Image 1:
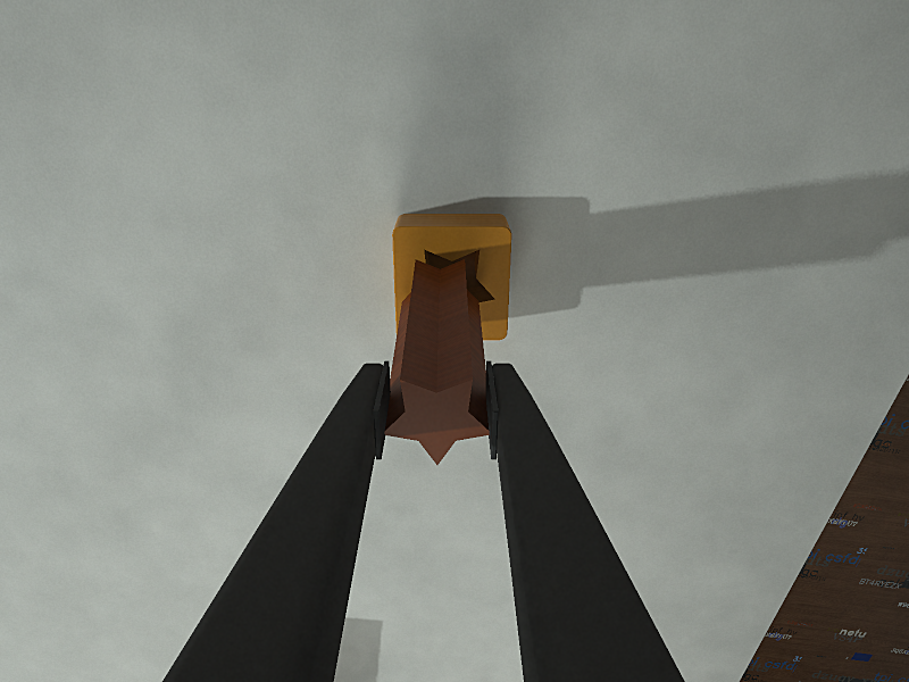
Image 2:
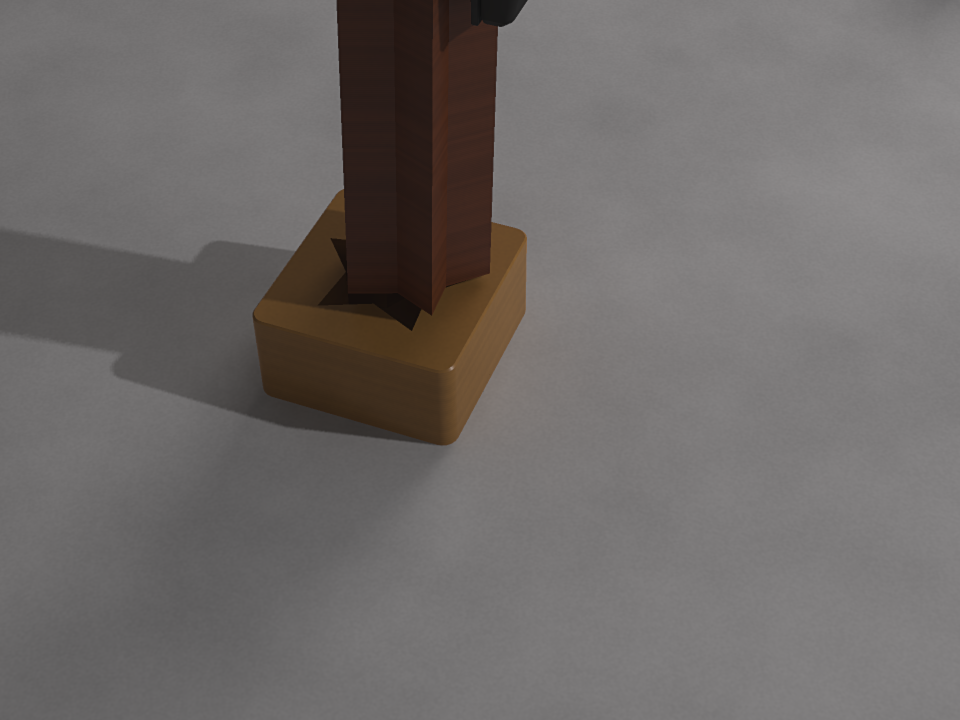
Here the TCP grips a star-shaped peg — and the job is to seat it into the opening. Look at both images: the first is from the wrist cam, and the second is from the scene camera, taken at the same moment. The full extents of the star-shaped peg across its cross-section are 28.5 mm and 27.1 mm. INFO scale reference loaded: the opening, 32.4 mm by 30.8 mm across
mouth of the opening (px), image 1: (451, 285)
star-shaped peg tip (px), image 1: (440, 290)
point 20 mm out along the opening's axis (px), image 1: (452, 305)
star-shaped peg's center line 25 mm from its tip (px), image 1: (439, 321)
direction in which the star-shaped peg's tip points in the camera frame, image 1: [0.00, -0.49, 0.87]
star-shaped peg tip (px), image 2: (414, 269)
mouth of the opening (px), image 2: (392, 273)
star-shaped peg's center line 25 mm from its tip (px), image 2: (413, 163)
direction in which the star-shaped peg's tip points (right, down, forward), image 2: [-0.02, 0.76, 0.65]
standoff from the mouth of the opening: 1 mm
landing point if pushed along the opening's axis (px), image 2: (414, 274)
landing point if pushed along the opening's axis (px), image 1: (440, 288)
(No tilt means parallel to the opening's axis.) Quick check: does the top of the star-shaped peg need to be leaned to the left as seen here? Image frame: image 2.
Yes.
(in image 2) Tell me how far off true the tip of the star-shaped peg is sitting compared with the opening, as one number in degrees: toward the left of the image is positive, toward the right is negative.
2.1°
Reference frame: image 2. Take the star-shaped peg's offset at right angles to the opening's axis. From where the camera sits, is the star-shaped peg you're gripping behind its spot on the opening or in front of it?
In front
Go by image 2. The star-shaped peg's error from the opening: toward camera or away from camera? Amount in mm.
Toward camera, 1 mm.
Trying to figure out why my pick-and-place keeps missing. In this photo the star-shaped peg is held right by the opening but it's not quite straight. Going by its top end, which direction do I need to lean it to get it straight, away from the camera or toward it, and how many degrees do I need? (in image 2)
Toward the camera, 4.6°
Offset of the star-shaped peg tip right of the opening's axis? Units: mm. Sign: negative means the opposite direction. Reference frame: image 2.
4
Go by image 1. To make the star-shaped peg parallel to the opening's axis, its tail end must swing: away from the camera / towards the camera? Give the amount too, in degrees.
5.0° towards
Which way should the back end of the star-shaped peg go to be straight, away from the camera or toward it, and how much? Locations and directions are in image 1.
Toward the camera, 5.0 degrees.
